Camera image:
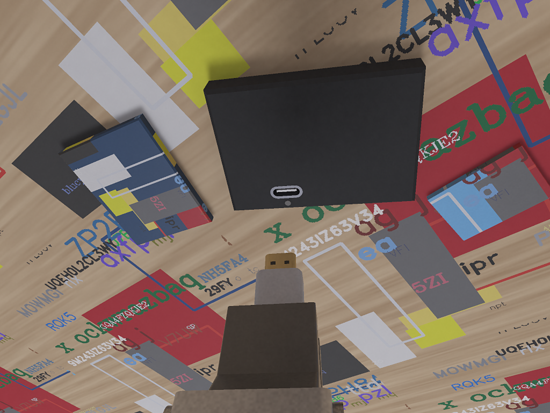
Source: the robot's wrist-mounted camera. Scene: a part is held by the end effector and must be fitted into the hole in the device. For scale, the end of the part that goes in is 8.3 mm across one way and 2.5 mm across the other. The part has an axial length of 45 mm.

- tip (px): (280, 255)
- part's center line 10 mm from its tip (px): (280, 287)
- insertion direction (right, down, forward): [0.09, -0.61, 0.79]
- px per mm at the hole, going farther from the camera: 2.5
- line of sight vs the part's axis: 52°
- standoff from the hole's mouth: 29.6 mm
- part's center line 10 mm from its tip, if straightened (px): (277, 283)
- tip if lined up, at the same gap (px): (278, 255)
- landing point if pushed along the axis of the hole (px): (288, 191)
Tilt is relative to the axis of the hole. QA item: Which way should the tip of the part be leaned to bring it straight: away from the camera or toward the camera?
The tip should be leaned 7° away from the camera.
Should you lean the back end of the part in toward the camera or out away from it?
toward
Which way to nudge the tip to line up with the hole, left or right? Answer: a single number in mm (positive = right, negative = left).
-0.6
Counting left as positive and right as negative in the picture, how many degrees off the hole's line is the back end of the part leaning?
-5°
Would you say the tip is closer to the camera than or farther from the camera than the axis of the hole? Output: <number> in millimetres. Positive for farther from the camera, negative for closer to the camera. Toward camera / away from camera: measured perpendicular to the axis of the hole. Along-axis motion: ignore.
-0.1
